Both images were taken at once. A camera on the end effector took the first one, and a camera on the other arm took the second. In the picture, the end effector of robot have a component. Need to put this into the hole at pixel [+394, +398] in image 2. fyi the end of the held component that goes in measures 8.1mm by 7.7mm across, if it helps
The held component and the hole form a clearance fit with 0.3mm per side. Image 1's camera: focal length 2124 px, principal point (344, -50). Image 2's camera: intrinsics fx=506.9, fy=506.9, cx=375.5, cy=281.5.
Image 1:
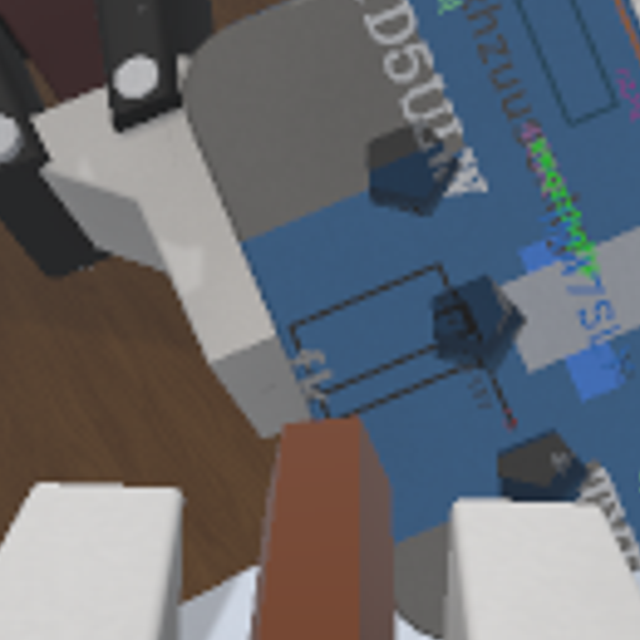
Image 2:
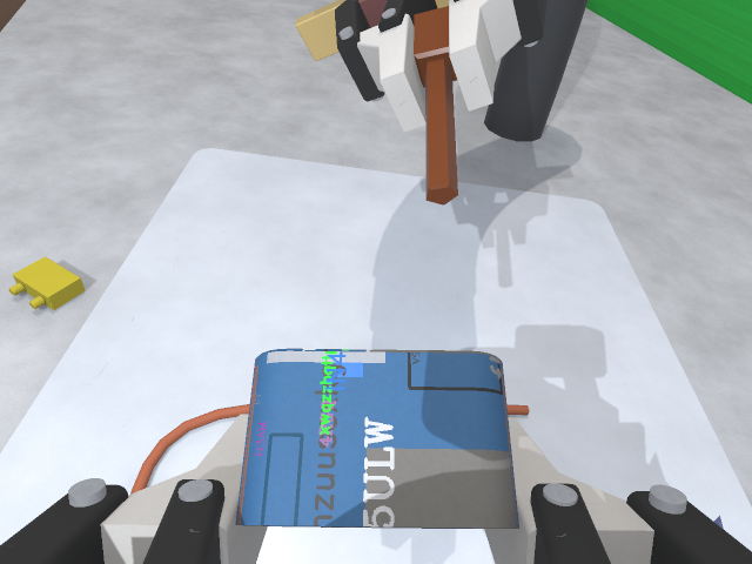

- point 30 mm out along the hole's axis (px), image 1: (497, 395)
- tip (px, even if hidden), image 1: (327, 468)
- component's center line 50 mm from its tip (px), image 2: (437, 66)
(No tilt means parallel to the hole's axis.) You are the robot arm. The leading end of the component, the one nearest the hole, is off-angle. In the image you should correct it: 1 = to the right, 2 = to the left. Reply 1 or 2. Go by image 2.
1
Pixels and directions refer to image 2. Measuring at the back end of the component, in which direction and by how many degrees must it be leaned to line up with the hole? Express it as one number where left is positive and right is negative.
+1.6°
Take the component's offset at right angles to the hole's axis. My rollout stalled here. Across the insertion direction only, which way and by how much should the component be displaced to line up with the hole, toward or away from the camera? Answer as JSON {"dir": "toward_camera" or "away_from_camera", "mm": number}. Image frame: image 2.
{"dir": "away_from_camera", "mm": 2.9}
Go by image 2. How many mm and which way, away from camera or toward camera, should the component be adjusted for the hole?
2.9 mm away from the camera.
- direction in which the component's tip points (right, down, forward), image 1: [0.01, -0.09, 1.00]
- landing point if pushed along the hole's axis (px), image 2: (452, 394)
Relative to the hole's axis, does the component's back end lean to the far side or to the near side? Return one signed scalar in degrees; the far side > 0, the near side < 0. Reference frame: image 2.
5.0
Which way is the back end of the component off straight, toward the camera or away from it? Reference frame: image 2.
Away from the camera, by 5.0°.
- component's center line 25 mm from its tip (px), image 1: (319, 623)
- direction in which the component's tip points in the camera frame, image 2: [-0.05, 0.86, -0.51]
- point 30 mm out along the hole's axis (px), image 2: (393, 272)
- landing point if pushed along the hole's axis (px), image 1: (336, 333)
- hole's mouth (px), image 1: (475, 324)
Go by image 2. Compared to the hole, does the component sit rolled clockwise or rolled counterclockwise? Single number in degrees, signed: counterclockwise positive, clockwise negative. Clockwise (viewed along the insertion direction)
-17.3
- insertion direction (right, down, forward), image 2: [-0.01, 0.90, -0.44]
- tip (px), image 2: (441, 196)
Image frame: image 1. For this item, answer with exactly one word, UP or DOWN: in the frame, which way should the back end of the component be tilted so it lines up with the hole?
UP
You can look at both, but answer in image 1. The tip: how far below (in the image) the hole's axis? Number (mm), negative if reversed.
0.8
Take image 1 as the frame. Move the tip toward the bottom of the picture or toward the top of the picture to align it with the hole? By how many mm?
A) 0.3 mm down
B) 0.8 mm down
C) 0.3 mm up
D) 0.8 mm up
D
